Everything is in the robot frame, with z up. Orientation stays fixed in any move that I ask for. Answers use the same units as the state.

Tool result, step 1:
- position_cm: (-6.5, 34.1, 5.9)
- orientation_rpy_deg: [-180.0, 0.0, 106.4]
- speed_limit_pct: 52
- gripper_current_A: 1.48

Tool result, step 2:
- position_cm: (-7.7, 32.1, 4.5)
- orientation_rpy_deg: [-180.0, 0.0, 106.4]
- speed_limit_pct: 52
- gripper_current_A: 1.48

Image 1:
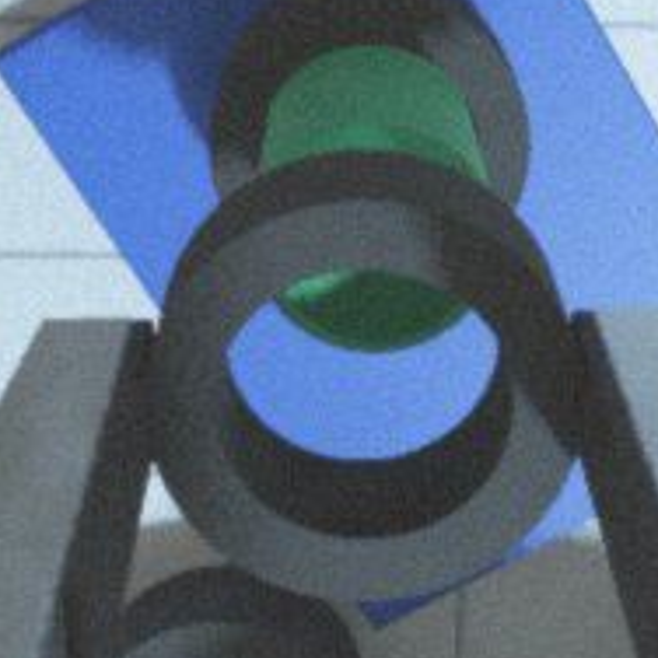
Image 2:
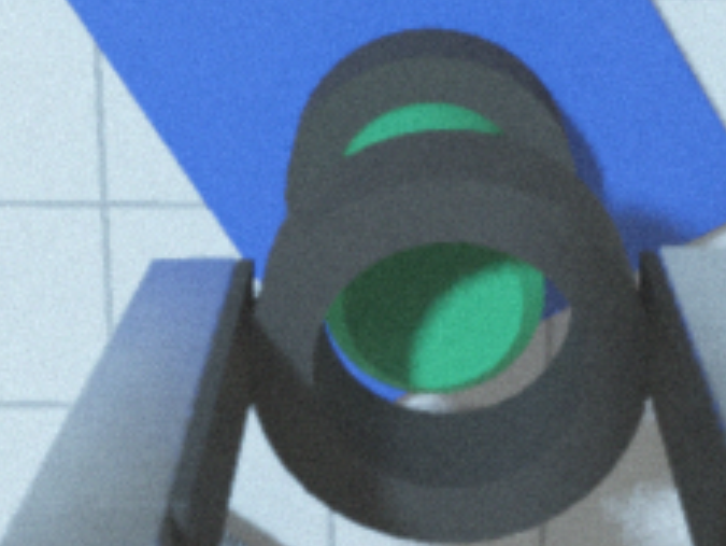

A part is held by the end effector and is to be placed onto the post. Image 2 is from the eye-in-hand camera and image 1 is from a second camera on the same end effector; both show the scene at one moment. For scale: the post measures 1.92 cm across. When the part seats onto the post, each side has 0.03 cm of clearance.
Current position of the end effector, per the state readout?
(-7.7, 32.1, 4.5)

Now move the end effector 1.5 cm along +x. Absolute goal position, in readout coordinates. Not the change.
(-6.2, 32.1, 4.5)
